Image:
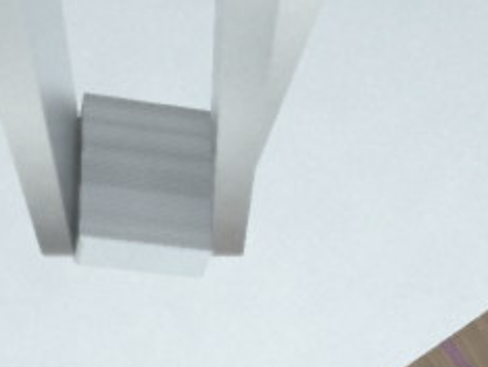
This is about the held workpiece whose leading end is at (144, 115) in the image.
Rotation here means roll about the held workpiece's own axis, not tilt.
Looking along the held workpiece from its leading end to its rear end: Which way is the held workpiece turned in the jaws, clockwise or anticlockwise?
anticlockwise
